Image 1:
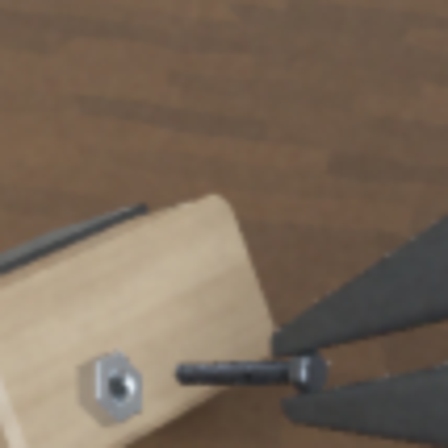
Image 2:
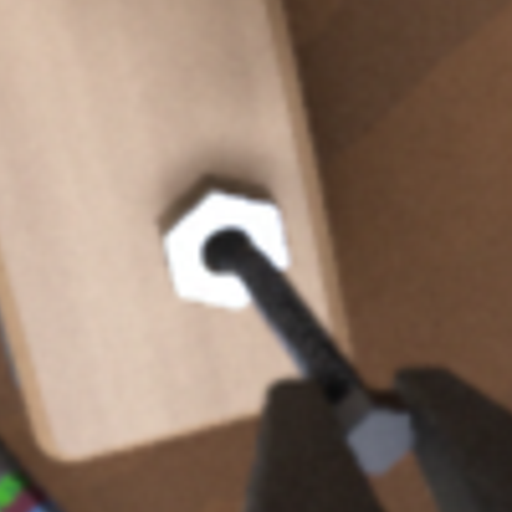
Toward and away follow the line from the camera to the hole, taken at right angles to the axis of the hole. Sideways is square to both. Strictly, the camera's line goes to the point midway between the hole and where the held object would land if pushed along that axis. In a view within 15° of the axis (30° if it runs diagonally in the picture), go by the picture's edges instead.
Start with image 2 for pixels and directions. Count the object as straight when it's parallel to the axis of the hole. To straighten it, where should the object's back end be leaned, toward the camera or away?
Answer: It should be leaned toward the camera.
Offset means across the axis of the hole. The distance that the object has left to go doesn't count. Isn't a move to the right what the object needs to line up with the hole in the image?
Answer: No
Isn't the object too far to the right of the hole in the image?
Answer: Yes
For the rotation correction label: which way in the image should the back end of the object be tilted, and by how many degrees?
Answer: Left, 7°
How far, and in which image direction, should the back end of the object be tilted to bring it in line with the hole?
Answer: 7° to the left
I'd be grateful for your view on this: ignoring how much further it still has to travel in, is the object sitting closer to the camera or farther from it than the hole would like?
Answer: closer
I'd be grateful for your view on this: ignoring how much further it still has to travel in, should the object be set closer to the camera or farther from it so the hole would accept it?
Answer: farther
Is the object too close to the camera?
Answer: Yes.
